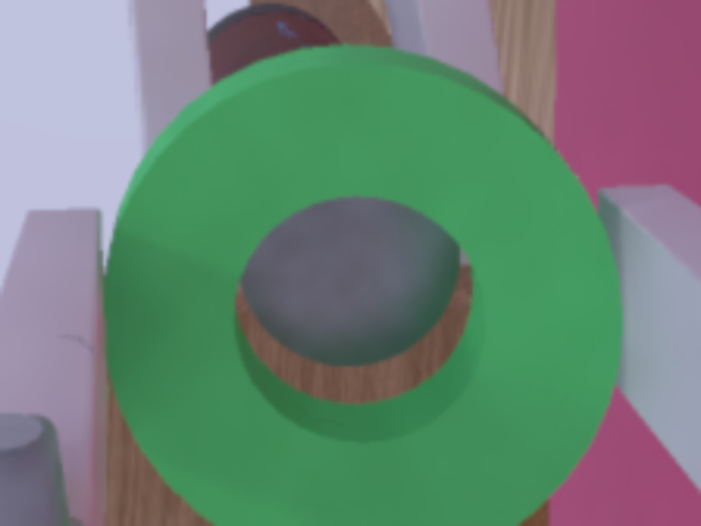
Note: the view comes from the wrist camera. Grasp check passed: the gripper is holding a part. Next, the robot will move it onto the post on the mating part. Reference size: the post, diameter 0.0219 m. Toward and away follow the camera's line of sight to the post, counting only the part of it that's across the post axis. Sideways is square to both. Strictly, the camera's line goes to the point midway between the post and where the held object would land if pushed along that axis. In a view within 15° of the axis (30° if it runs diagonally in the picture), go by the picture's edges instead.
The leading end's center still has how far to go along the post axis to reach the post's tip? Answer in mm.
2 mm
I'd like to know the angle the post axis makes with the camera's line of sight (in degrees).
21°
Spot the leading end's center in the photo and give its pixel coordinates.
[352, 287]
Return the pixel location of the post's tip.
[348, 253]
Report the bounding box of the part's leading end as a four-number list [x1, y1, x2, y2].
[108, 45, 599, 524]
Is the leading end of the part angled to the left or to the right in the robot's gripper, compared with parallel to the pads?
Right
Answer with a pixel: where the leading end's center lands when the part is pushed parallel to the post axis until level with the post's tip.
[347, 277]
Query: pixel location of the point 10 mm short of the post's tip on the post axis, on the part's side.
[366, 291]
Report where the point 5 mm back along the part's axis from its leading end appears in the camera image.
[357, 310]
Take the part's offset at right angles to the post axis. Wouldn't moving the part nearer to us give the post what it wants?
Yes
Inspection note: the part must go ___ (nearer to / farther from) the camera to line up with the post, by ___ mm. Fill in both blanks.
Nearer to, 2 mm
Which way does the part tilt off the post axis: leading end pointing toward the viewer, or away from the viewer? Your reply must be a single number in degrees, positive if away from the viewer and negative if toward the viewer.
-1
